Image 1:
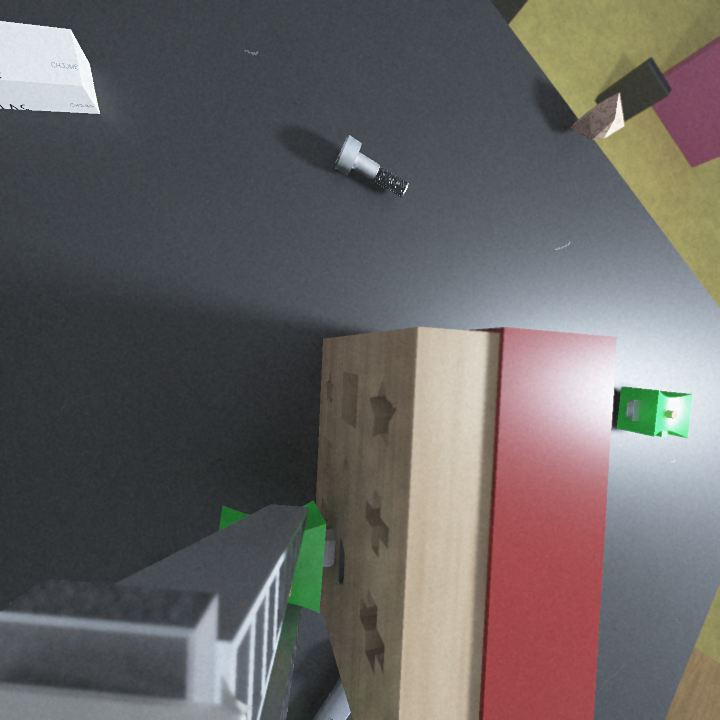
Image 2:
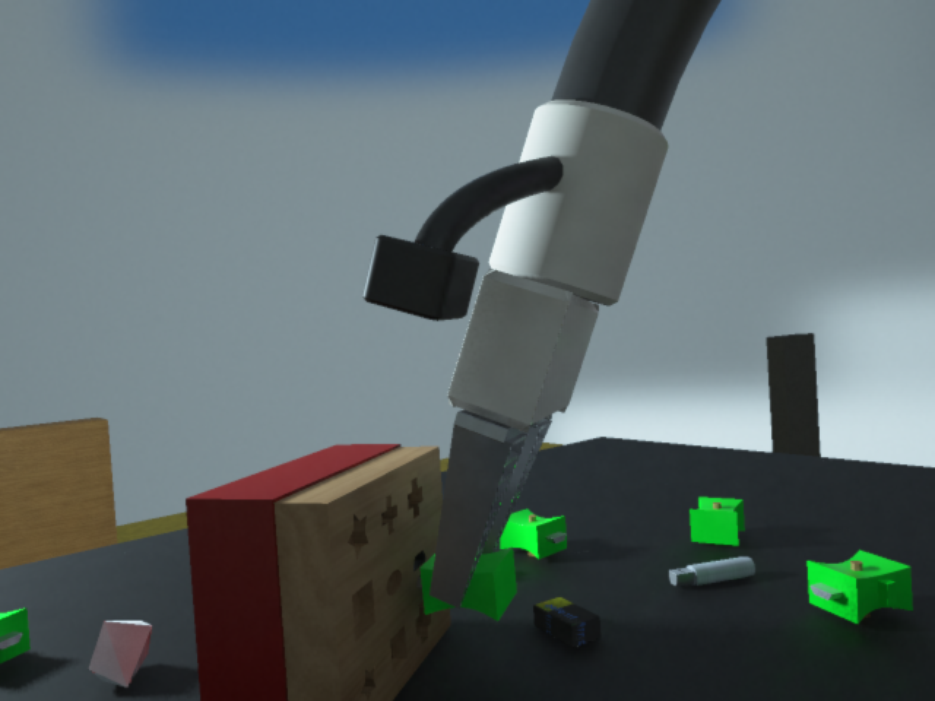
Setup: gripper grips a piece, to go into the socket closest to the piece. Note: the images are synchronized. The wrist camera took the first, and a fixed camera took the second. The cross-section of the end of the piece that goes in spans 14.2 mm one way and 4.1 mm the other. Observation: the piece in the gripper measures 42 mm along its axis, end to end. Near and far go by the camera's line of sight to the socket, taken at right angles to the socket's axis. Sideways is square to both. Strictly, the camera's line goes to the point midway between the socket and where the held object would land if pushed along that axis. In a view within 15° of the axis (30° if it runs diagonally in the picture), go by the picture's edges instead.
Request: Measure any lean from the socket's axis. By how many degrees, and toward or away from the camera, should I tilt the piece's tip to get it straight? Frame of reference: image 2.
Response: 3 degrees, toward the camera.
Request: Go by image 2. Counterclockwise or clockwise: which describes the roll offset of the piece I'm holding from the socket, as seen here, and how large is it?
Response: Counterclockwise, 4°.
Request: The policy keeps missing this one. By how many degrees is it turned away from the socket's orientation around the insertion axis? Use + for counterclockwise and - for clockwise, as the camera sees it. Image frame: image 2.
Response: 4°
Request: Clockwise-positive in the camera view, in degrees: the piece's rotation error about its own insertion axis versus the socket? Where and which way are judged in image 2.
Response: -4°
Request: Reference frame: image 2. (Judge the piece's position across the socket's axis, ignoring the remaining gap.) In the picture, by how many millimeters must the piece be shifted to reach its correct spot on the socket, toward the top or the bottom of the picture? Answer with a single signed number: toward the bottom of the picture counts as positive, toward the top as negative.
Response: -8.0 mm
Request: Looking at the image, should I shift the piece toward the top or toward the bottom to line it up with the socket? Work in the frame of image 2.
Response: Shift it toward the top of the image.
